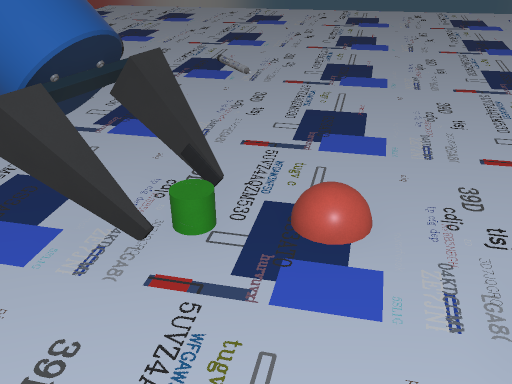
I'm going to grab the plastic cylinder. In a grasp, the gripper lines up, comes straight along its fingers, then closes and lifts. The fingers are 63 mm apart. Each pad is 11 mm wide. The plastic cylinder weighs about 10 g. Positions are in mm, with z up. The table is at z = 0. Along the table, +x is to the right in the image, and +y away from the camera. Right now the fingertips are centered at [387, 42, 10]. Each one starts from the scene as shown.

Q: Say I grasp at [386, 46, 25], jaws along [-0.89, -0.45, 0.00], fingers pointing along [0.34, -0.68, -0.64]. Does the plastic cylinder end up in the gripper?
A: No

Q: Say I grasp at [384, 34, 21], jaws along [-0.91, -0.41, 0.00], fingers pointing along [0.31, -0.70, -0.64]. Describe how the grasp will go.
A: It's held firmly, and lifts cleanly.

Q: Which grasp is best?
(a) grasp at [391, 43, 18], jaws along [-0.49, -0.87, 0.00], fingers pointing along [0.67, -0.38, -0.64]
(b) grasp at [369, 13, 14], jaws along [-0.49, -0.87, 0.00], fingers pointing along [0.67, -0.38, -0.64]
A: (a)

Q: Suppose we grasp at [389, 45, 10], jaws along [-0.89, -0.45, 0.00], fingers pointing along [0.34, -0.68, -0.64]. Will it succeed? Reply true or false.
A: true

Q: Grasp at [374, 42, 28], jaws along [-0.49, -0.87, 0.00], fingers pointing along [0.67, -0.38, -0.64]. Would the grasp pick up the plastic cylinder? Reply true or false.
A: false

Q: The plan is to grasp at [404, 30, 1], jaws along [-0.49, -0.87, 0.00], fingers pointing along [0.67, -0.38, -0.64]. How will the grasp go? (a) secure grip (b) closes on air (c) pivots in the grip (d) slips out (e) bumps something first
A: e

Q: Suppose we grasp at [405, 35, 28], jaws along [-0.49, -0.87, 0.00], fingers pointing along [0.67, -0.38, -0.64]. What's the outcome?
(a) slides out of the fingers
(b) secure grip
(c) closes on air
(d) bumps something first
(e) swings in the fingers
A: c

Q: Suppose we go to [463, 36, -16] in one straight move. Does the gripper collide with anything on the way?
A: Yes.

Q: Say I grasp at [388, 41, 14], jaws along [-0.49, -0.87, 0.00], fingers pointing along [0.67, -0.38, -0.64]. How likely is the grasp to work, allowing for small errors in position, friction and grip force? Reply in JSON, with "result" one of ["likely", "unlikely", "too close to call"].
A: {"result": "likely"}

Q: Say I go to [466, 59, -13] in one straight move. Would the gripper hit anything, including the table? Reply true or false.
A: true

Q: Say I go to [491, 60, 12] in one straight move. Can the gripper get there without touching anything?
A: No.
